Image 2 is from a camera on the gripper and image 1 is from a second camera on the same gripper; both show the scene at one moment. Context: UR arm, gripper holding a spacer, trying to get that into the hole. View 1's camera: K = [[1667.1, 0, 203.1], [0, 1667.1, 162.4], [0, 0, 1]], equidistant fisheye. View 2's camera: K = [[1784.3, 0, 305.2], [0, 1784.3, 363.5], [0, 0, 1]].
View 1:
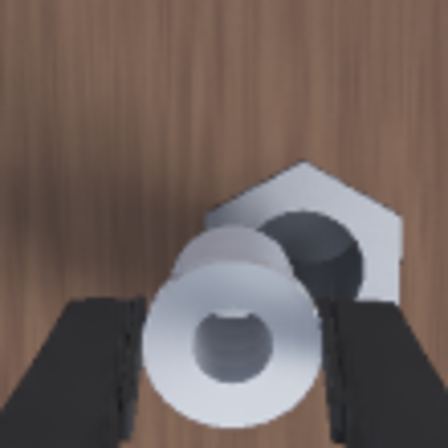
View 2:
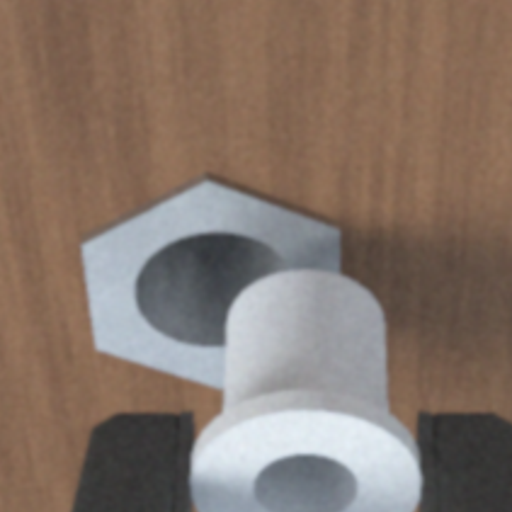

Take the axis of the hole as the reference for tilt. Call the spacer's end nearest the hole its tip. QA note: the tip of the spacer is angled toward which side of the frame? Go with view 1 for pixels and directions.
Left
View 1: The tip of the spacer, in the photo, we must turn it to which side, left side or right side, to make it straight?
right
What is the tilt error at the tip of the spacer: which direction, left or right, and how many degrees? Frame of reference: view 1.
Left, 4°
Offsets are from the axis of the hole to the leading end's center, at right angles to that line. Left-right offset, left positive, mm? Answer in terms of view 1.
7.0 mm
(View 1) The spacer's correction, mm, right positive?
7.0 mm
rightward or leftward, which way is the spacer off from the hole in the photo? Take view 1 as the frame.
leftward
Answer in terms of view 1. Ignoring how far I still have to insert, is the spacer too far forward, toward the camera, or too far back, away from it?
It's too far back.
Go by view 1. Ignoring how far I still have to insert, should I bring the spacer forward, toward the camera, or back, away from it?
I should bring it forward.
